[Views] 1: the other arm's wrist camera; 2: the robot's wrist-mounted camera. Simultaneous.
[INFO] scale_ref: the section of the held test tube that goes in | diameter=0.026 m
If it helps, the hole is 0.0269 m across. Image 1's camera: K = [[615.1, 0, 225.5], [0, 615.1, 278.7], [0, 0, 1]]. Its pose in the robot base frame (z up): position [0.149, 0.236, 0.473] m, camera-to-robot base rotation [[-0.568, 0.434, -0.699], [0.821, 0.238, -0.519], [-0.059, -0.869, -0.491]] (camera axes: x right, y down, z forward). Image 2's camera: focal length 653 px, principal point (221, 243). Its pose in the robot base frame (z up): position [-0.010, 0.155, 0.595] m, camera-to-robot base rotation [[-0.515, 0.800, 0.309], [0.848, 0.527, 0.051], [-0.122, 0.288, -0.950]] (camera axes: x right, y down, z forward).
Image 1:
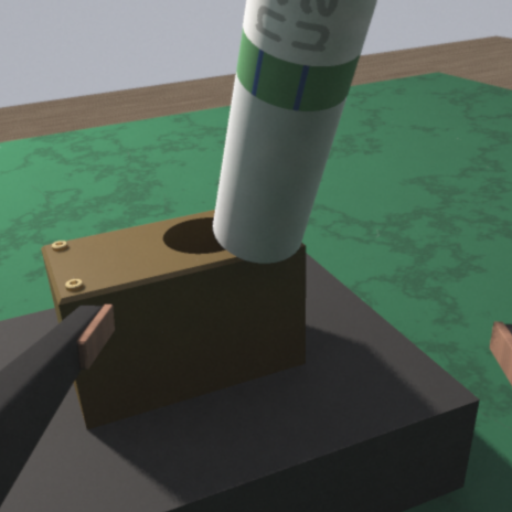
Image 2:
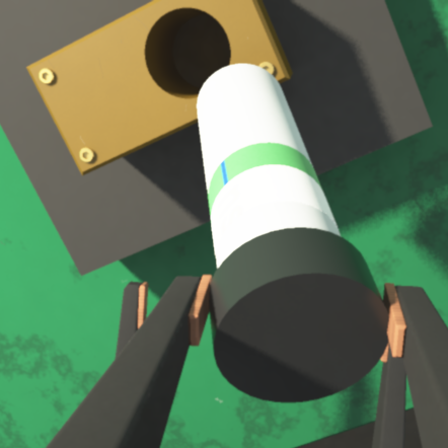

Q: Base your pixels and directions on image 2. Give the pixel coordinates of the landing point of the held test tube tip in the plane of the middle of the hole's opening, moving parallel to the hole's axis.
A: (242, 102)
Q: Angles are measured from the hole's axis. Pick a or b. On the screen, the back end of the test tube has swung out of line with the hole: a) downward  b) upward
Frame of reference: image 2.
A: a
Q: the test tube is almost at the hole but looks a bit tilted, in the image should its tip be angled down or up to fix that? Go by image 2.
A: its tip should be angled down.
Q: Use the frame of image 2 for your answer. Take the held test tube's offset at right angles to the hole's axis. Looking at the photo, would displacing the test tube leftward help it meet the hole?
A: Yes
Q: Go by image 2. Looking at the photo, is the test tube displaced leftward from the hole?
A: No
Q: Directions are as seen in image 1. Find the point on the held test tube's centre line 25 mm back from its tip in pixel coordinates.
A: (273, 163)
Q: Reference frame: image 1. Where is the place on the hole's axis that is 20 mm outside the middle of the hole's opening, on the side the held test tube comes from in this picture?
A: (199, 174)
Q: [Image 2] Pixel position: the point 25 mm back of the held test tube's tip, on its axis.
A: (250, 143)
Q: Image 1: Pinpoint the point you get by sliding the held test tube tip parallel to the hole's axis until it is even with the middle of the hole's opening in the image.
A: (258, 254)
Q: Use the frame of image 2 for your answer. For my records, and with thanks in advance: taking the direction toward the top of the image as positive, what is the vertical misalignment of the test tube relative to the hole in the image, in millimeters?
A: -14.5 mm
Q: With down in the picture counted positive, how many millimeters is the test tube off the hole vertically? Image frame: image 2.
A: 14.5 mm
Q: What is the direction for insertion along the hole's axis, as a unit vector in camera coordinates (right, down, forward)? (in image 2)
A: [0.12, -0.29, 0.95]
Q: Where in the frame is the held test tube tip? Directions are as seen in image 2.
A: (240, 104)
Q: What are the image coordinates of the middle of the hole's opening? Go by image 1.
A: (204, 234)
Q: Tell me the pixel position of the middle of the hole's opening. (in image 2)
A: (187, 53)
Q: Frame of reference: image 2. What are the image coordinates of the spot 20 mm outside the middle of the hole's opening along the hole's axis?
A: (174, 54)
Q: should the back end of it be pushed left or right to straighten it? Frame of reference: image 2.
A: left
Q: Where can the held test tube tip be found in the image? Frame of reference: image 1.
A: (257, 232)
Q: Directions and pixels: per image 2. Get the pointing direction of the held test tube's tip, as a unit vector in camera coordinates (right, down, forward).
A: [-0.08, -0.58, 0.81]
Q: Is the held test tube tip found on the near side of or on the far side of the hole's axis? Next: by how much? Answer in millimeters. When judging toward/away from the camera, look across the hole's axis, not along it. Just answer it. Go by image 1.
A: 15.8 mm to the near side
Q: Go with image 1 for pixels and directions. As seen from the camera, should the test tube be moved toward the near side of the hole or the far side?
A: far
